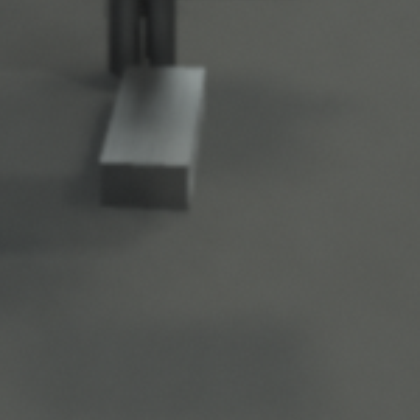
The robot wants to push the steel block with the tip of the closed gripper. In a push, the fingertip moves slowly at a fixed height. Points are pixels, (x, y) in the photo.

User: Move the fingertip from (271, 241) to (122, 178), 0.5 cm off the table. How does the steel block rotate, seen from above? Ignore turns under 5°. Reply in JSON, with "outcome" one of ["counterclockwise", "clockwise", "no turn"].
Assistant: {"outcome": "clockwise"}
